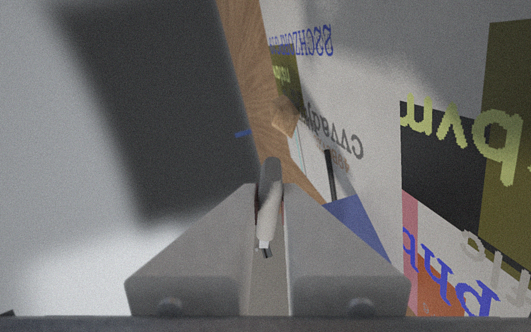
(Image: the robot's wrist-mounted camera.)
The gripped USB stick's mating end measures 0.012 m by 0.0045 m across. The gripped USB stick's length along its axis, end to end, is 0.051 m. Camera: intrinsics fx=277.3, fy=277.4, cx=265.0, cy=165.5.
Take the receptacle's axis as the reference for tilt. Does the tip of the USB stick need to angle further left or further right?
Further right

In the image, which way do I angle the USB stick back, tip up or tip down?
Tip up

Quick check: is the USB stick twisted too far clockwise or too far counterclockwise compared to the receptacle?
clockwise

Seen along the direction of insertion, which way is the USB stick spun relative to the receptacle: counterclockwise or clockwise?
It's spun clockwise.

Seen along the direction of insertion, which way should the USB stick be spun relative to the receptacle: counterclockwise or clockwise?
It should be spun counterclockwise.
